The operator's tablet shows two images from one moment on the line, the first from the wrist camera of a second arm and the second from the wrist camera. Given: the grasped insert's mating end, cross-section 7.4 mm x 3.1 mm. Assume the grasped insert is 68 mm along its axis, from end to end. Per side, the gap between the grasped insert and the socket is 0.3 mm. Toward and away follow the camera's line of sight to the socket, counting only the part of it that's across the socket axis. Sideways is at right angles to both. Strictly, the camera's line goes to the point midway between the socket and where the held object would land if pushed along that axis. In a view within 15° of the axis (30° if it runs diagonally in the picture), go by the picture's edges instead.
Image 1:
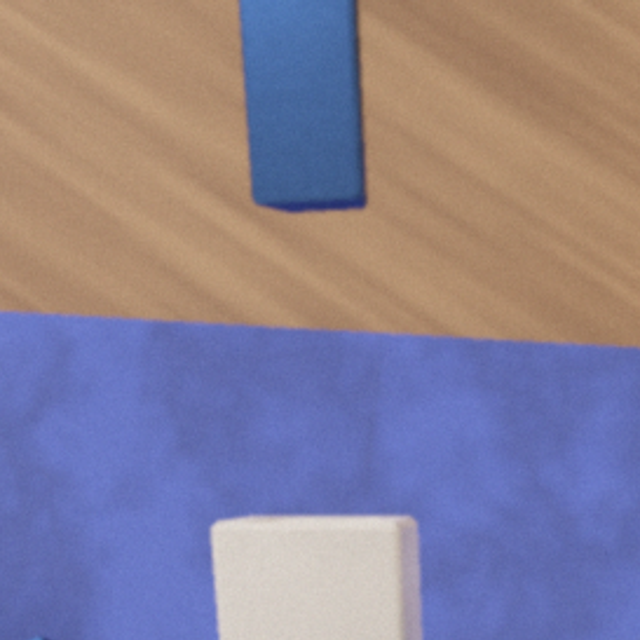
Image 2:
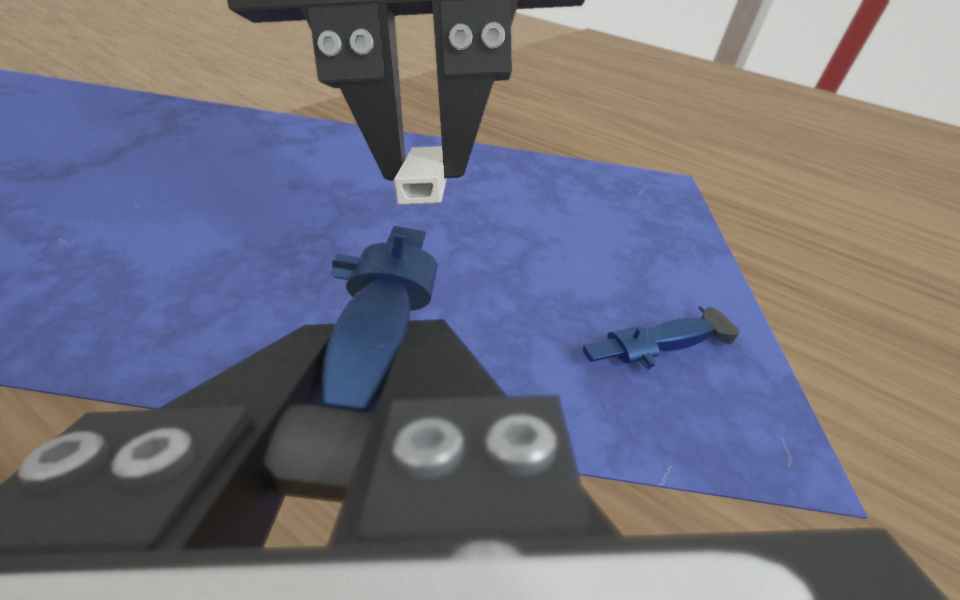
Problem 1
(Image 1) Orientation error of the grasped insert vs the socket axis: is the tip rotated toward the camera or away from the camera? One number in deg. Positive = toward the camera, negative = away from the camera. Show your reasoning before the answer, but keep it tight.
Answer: Tip at [316, 206]
10 mm back along its center line: [307, 26]
If it were straight, that would be at [307, 26]
The difference has a component of 0.0 px away from the camera
At about 6.19 px/mm, that's 0.0 / 6.19 = 0.0 mm
Its back end leans asin(0.0 / 10) = 0° that way
Answer: 0
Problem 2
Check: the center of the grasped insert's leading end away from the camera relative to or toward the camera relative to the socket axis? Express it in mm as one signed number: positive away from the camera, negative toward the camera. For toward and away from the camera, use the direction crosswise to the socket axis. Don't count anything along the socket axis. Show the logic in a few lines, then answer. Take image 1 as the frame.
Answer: Image 1: tip at [316, 206], socket at [318, 519]
Image 2: tip at [409, 234], socket at [417, 191]
Let g be the gap along the axis, d the offset away from image 1's camera, and s the offset to the right in image 1
s ≈ 1.0 mm
In image 1 it looks 19.1 mm out along the axis: 1.0 g + 0.05 d = 19.1
In image 2 it looks 9.5 mm out along the axis: 0.32 g + 0.71 d + 0.62 s = 9.5
Solving: g = 18.9 mm, d = 4.0 mm
Answer: 4.0
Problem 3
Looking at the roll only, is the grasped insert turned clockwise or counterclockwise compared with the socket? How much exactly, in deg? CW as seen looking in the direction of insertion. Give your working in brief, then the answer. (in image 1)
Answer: Across its tip, its midline runs from [264, 209] to [370, 203]
Matched to the socket, that would run from [258, 206] to [374, 206]
So it's rolled about 13° clockwise
Answer: 13° clockwise
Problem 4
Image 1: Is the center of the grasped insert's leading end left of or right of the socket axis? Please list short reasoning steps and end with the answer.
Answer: Tip at [316, 206], socket at [318, 519]
Gap along the axis ≈ 18.9 mm
Pushed straight in, it lands at [333, 516]
Its miss has a component of 15.3 px right
Scale that way ≈ 16.08 px/mm
Offset = 15.3 / 16.08 = 1.0 mm
Answer: right
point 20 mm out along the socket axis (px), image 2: [406, 219]
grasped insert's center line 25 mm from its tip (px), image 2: [390, 288]
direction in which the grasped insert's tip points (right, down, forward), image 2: [0.01, -0.52, 0.86]
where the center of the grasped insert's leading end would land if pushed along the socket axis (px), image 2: [419, 206]
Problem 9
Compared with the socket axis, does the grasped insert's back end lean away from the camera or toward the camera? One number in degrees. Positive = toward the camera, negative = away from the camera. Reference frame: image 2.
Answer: 0
